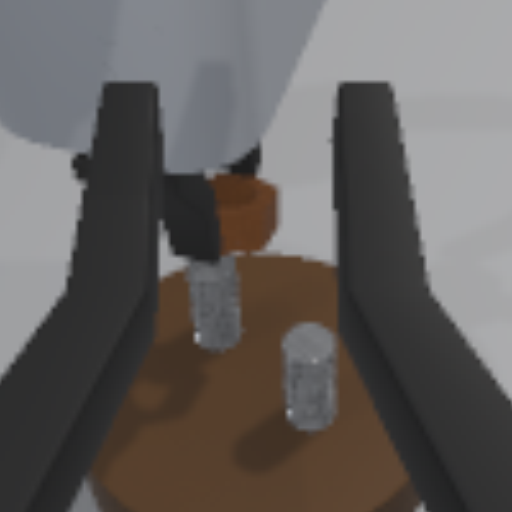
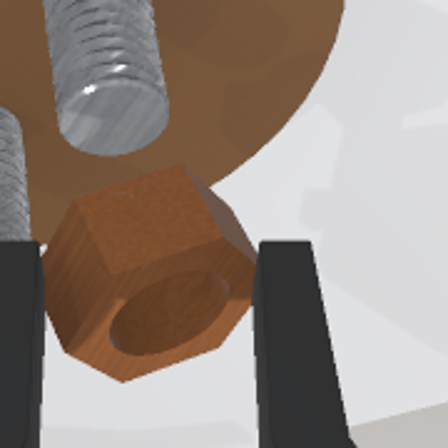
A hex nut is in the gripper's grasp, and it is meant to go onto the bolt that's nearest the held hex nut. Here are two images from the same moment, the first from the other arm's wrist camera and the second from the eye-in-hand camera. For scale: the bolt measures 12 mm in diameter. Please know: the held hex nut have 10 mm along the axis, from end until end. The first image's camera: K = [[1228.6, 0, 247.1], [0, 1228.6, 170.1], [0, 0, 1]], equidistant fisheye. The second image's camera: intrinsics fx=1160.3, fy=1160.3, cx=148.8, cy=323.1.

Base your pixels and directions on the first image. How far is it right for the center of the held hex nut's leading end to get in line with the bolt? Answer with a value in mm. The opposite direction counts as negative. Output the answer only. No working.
-5.4
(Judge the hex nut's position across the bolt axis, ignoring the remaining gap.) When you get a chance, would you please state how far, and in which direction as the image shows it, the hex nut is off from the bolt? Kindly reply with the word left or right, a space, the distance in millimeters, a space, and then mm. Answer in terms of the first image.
right 5.4 mm
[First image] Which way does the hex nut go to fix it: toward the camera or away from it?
Away from the camera, 2.0 mm.
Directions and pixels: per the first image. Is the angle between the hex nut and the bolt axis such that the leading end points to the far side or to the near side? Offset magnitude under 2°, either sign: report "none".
Near side
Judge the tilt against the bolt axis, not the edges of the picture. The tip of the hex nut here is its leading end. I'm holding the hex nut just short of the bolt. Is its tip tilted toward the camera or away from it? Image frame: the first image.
Toward the camera.
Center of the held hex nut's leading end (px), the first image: (231, 233)
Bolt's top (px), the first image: (210, 261)
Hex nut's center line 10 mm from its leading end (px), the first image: (230, 194)
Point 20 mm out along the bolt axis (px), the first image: (204, 200)
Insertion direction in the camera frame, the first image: [0.05, 0.74, 0.67]
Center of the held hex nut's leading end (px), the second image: (131, 239)
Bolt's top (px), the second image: (114, 121)
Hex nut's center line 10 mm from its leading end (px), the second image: (169, 313)
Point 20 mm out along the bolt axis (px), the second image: (138, 283)
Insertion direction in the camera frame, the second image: [-0.13, -0.85, 0.51]
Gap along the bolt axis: 10.9 mm
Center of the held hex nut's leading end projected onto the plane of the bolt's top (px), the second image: (119, 156)
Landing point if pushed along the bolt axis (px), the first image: (234, 266)
